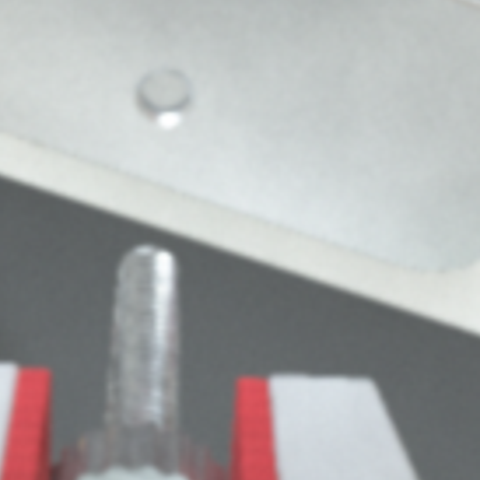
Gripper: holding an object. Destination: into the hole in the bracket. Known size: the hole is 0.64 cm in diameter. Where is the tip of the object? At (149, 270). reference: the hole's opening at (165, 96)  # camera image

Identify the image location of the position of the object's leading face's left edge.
(120, 269)
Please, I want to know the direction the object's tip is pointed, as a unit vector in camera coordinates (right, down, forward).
[0.05, -0.46, 0.89]
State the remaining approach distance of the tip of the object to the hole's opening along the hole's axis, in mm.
40.7 mm
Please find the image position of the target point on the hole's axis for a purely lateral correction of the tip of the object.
(159, 283)
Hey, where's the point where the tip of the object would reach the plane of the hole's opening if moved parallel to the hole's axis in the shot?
(157, 86)
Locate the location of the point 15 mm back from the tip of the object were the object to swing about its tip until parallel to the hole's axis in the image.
(145, 367)
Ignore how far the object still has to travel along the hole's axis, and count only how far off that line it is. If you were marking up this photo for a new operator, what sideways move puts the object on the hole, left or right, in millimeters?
Right, 1.1 mm
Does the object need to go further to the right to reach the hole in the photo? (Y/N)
Y
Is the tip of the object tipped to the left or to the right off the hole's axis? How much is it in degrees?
0.4 degrees right
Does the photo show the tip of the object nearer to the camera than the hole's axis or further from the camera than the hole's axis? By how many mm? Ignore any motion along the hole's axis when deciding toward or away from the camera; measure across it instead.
1.5 mm nearer
